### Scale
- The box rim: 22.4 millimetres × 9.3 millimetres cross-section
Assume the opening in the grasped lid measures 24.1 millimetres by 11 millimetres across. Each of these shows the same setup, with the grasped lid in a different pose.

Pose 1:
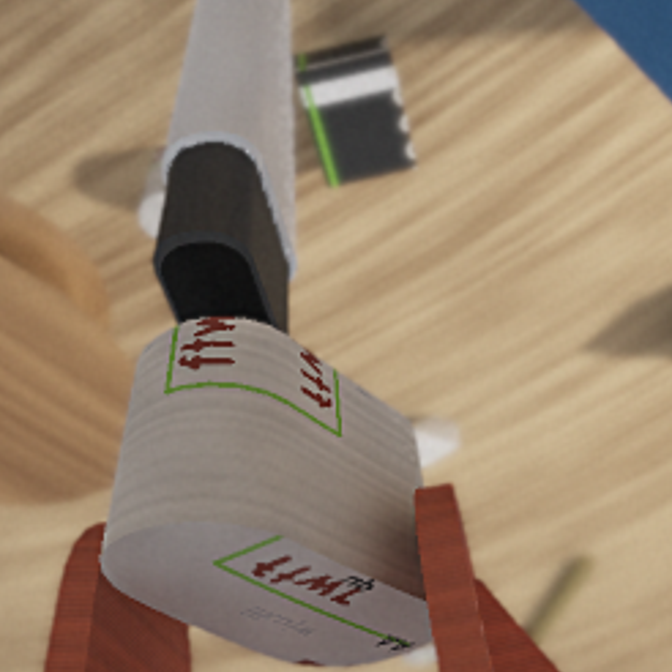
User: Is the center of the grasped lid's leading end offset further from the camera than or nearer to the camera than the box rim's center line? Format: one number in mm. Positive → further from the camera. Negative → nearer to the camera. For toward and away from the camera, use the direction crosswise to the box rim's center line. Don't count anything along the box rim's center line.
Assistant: 1.9

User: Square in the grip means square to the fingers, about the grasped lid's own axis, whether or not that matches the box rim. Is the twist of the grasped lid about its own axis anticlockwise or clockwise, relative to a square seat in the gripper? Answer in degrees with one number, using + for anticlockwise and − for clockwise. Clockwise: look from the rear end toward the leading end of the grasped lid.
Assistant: 29

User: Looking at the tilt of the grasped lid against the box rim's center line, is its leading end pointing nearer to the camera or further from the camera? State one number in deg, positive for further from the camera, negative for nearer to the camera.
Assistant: 1
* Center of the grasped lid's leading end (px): (281, 410)

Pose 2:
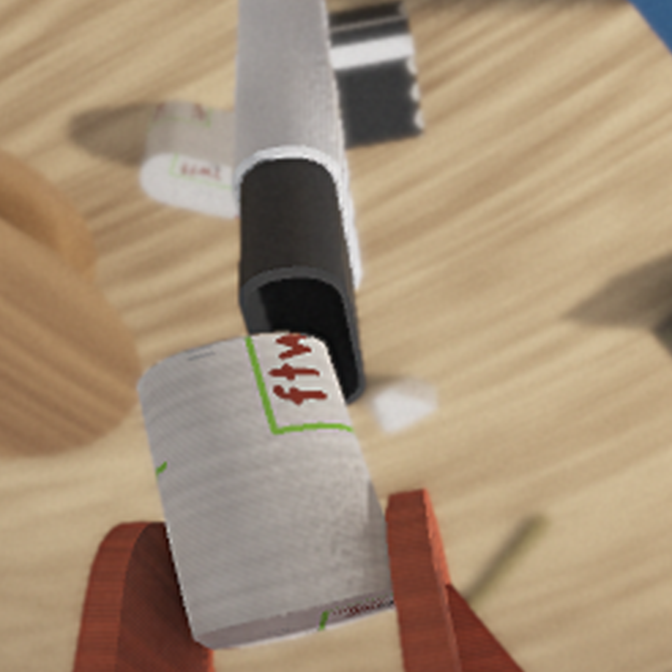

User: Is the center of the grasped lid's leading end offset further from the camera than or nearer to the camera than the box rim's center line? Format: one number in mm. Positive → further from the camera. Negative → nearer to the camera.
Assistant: -1.5

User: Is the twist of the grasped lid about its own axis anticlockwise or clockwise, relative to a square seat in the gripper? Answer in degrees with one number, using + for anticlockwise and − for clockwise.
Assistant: -12

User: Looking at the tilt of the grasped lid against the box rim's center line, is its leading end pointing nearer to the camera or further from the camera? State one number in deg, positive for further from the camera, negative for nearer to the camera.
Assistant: -16
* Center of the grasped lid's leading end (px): (237, 398)

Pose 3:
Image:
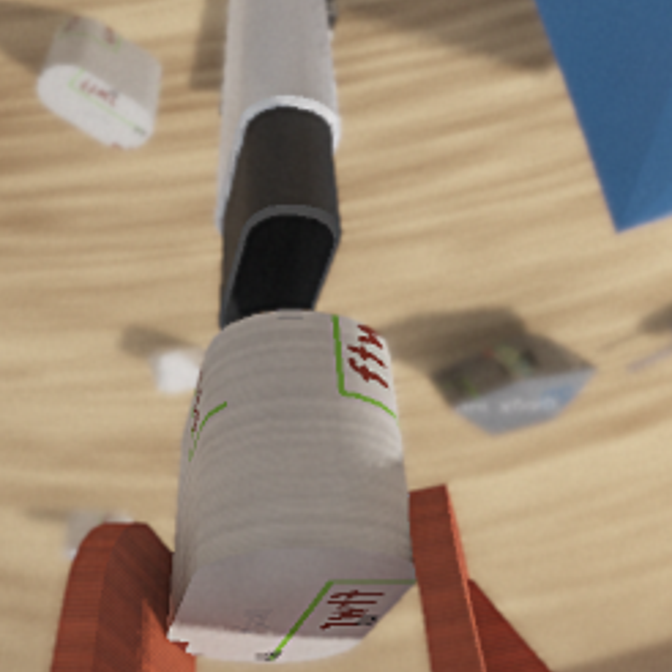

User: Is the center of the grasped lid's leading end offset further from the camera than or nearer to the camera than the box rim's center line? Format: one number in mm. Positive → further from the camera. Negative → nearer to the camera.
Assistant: 0.0

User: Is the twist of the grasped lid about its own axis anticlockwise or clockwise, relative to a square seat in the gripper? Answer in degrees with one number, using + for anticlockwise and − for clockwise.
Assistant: -25

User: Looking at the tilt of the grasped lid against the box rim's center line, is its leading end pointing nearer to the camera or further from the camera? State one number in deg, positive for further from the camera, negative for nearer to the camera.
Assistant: 0
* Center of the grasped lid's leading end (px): (279, 402)

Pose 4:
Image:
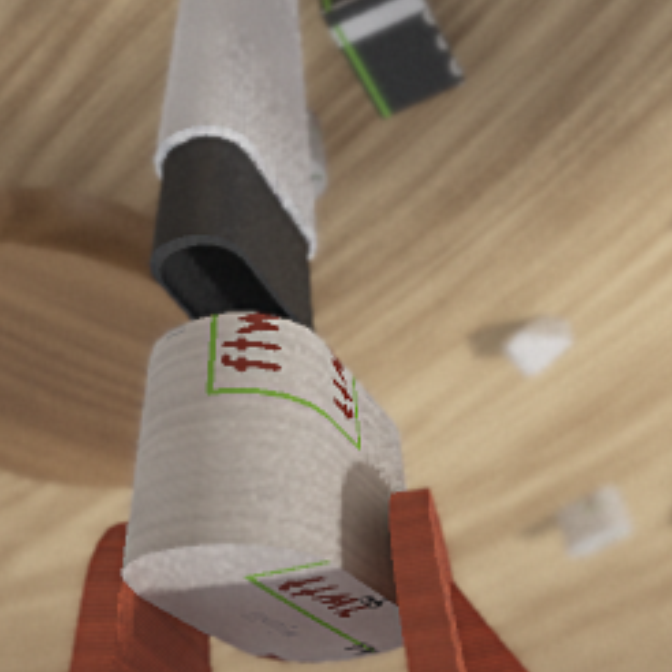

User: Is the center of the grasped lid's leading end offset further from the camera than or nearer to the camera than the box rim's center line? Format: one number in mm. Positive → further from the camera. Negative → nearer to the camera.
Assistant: -0.3

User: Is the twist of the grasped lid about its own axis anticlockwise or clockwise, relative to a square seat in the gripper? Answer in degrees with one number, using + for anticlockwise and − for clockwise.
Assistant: 14

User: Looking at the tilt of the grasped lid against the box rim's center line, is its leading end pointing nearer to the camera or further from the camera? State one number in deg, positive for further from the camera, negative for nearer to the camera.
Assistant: 0
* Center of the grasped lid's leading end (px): (280, 404)

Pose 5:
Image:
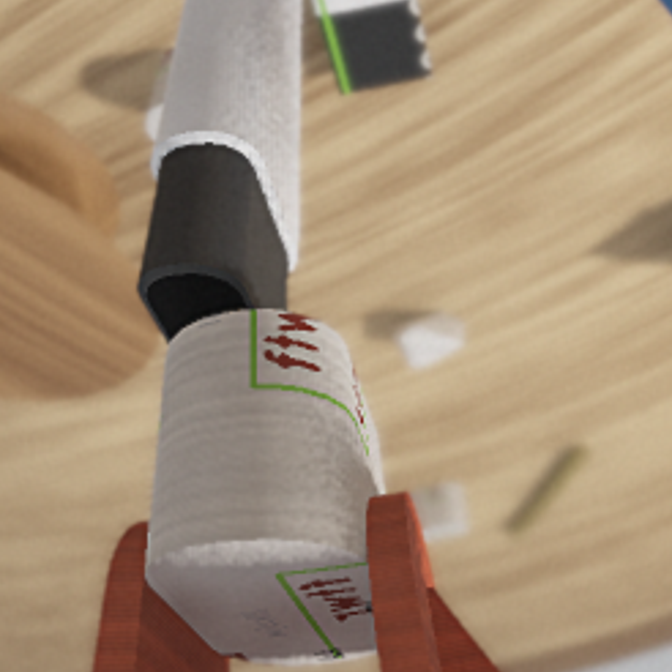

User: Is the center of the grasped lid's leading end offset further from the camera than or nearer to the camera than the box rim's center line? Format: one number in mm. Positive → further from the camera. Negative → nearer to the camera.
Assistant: 1.5

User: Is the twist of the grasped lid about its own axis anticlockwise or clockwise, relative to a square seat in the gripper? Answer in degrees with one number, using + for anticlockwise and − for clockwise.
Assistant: 0

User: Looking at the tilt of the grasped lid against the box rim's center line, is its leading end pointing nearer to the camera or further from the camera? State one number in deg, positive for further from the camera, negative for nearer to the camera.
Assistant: 6
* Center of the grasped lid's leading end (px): (277, 404)

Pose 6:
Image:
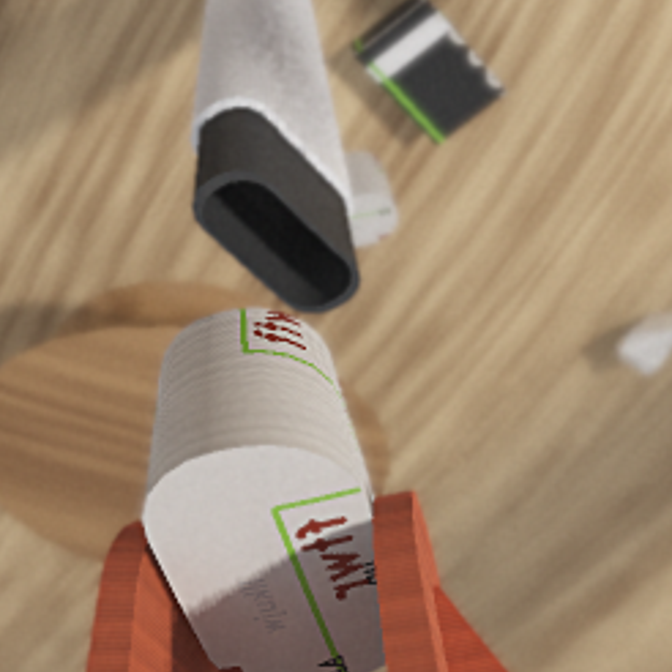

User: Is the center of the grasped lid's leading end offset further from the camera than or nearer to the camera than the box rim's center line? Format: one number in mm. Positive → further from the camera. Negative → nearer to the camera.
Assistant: 6.0

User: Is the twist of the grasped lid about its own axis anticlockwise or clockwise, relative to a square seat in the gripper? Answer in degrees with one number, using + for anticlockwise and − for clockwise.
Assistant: 1

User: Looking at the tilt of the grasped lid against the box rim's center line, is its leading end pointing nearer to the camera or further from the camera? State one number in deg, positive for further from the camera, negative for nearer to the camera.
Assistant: 12
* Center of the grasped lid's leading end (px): (267, 432)

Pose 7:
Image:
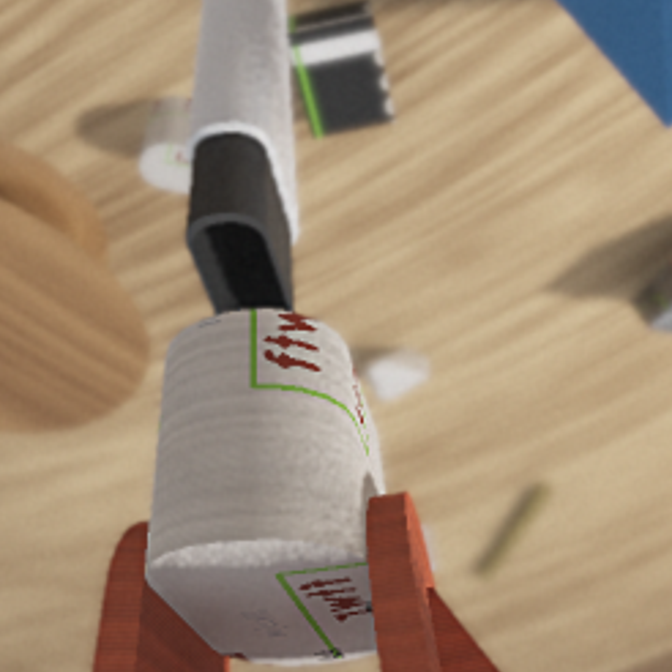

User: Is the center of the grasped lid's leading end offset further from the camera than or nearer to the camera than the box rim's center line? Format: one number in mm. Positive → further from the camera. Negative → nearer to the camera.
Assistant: -10.3

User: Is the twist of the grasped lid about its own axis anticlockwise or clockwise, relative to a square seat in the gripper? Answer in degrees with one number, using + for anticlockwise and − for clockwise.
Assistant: 0

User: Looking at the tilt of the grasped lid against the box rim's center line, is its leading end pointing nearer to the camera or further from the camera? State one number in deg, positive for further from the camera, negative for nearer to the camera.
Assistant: 0
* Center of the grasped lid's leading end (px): (277, 404)

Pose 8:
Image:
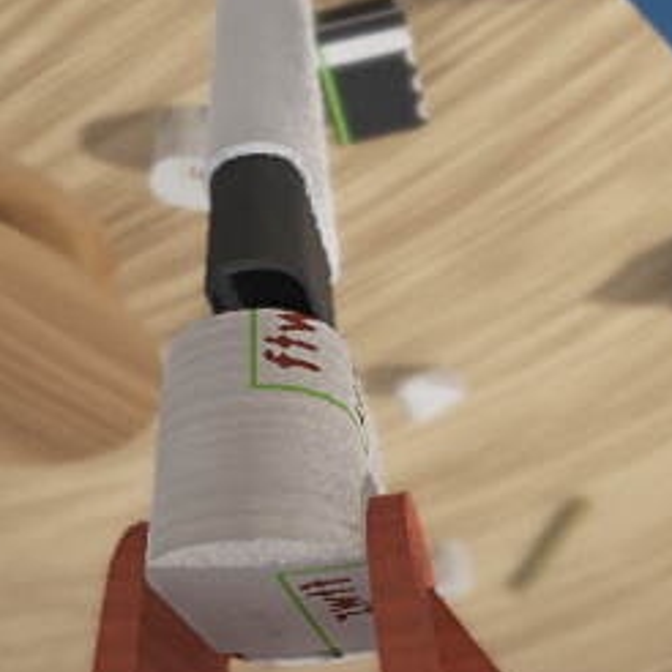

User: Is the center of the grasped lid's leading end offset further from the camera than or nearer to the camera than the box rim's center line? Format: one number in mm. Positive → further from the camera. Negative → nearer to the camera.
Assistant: 0.0

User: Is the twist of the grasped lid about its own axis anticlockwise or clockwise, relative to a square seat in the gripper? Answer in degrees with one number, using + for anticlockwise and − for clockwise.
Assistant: 0

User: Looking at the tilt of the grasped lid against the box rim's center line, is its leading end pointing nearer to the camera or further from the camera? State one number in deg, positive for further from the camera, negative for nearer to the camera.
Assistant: 0
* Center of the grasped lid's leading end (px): (277, 404)
